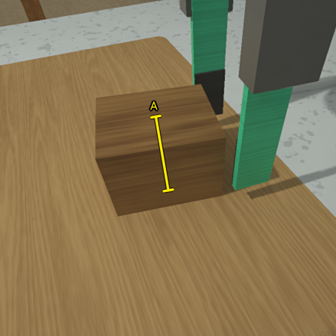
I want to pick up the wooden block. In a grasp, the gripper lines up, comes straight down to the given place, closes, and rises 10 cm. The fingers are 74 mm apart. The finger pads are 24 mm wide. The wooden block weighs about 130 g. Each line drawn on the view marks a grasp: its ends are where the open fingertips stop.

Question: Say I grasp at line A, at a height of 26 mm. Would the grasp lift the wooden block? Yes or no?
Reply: Yes
